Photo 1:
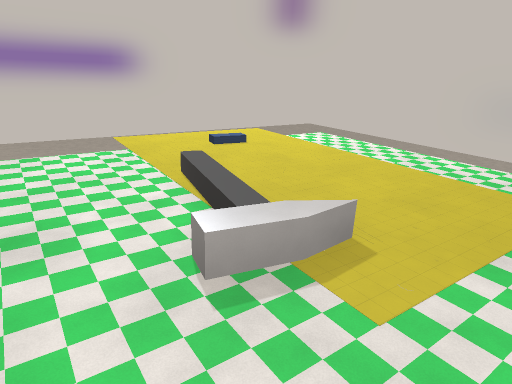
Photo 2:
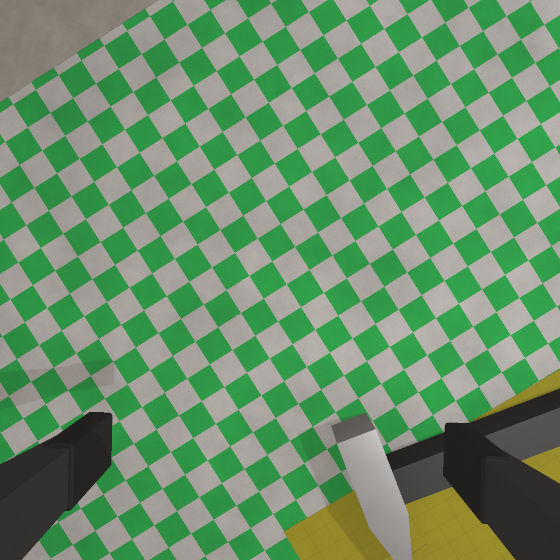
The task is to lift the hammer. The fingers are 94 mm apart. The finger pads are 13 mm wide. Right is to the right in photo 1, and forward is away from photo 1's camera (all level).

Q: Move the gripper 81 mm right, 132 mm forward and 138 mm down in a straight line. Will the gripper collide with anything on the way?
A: No.
